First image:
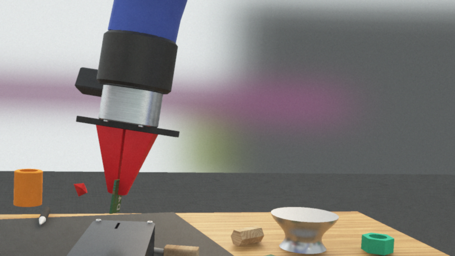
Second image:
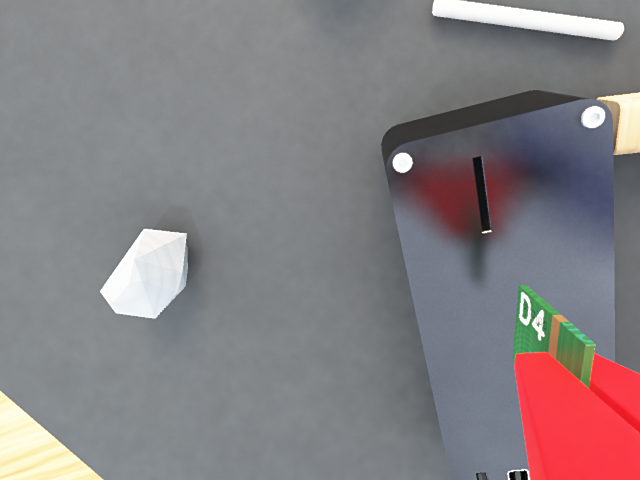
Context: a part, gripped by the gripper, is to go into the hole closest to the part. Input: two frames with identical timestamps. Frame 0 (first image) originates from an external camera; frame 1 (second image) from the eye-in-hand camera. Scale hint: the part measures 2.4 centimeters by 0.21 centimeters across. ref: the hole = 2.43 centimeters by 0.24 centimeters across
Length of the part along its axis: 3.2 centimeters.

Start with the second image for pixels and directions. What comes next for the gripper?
Tilt the part's back end 5° left and 6° toward the bottom of the picture, pivoting on its leading end. Roll it 11° counterclockwise, as seen from its back end. Move the part 9.8 mm left and 31.7 mm toward the top of the picture. Then slide it straight in.
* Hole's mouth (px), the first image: (117, 225)
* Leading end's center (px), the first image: (114, 212)
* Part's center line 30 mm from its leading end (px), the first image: (119, 181)
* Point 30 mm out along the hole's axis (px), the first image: (118, 196)
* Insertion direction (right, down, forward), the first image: [-0.05, 1.00, 0.08]
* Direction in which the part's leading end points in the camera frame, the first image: [-0.15, 0.99, -0.02]
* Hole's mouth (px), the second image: (482, 195)
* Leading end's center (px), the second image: (518, 322)
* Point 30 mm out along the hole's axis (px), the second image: (514, 232)
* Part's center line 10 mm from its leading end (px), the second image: (535, 340)
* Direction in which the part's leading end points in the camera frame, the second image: [0.01, -0.29, 0.96]
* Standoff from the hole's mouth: 20.8 mm
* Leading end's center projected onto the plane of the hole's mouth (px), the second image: (497, 287)
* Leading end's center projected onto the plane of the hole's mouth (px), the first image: (113, 234)
